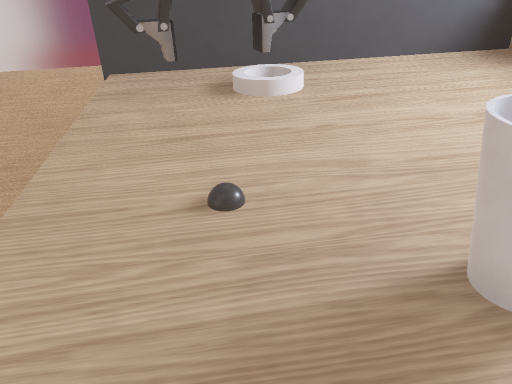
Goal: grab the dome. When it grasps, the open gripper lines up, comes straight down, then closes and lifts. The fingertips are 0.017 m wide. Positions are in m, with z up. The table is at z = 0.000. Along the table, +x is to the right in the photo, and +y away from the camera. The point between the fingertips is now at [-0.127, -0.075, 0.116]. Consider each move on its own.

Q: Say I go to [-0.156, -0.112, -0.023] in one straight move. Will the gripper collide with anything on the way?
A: Yes.

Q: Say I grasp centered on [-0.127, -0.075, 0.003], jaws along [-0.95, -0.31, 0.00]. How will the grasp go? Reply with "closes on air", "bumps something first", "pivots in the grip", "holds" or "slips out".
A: holds

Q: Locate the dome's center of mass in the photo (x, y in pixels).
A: [225, 195]

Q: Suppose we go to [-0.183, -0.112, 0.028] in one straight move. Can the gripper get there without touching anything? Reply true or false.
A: true
